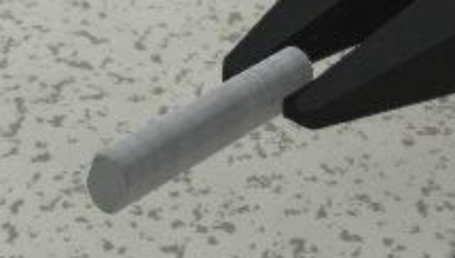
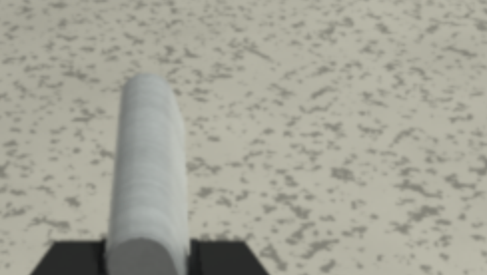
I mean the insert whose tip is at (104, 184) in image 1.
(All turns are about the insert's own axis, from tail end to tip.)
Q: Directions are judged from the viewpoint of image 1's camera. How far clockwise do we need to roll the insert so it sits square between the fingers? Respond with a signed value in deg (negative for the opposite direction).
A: -18.4

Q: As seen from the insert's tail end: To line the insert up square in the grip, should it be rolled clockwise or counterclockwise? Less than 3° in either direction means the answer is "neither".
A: Clockwise

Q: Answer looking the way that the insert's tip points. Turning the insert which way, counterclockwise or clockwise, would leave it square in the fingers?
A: Clockwise

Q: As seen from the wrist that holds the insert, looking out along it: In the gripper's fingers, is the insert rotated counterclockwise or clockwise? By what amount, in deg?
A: 18.4° counterclockwise
